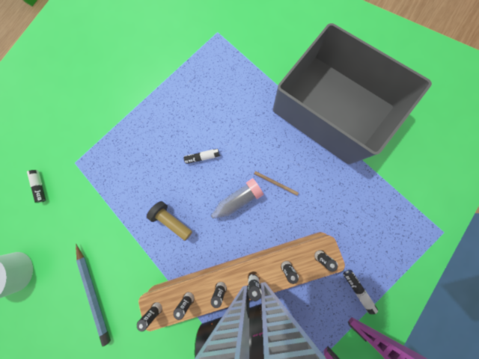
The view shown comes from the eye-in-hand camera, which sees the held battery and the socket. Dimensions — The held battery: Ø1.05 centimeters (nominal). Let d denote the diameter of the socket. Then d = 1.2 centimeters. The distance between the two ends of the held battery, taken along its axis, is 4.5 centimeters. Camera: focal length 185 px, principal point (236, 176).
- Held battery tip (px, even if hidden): (253, 280)
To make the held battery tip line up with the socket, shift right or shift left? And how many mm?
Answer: 0.3 mm right
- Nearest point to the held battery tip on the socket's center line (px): (253, 281)
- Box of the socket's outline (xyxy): [248, 271, 259, 284]
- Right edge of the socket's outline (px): (259, 278)
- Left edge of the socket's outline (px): (248, 277)
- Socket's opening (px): (253, 277)
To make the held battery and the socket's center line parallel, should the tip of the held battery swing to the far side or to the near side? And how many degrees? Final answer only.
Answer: 10° to the near side
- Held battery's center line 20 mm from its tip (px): (254, 285)
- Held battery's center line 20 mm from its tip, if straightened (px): (253, 289)
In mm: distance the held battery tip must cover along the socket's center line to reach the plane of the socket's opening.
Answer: Can't tell exactly from this far: about 1 to 24 mm. A closer look would help.
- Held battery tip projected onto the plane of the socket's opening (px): (253, 276)
